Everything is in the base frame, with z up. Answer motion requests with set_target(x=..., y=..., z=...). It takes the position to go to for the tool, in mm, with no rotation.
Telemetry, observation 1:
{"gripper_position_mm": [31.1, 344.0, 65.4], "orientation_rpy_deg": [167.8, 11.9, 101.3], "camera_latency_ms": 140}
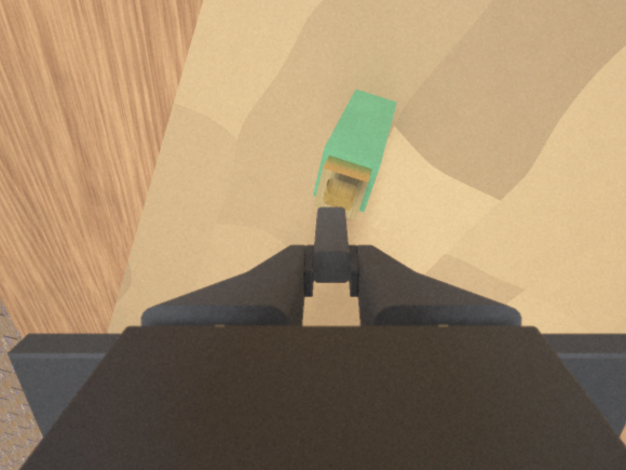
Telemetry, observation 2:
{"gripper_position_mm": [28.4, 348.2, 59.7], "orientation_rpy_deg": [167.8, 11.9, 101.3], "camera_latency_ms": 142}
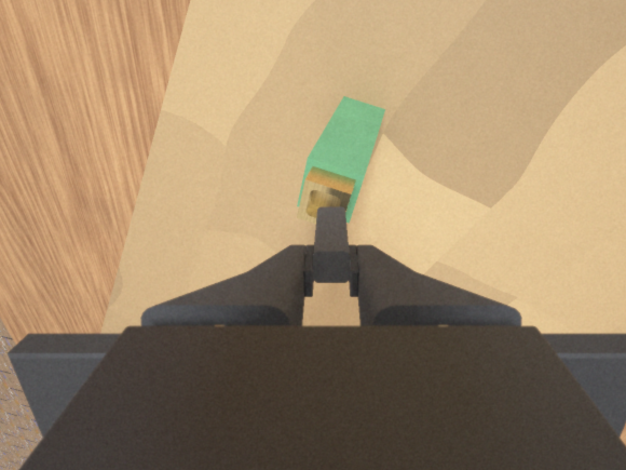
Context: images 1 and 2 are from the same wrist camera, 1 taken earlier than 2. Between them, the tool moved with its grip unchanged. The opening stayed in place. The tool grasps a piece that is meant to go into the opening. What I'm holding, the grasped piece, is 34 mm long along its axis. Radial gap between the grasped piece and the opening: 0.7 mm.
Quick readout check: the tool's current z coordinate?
59.7

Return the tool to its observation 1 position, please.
set_target(x=31.1, y=344.0, z=65.4)
